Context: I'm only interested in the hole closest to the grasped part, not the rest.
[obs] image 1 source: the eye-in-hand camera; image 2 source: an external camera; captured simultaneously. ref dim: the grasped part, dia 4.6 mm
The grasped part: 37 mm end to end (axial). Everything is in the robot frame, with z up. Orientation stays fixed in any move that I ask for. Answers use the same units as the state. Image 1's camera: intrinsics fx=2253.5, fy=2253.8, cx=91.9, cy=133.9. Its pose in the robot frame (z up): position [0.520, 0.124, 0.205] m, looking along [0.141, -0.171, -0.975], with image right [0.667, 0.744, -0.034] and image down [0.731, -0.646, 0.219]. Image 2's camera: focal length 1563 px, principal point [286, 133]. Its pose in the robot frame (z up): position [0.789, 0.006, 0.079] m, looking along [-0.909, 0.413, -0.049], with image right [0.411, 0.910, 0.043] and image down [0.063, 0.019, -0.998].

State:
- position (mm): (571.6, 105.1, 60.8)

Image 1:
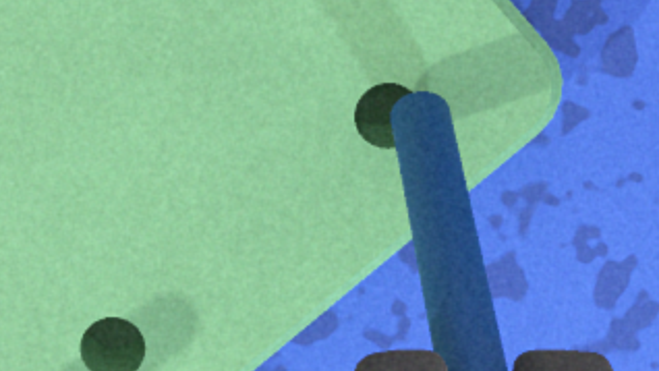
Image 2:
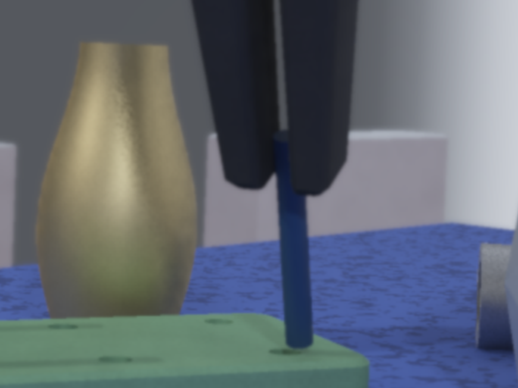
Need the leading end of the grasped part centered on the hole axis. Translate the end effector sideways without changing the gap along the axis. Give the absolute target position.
(570.4, 103.1, 60.8)
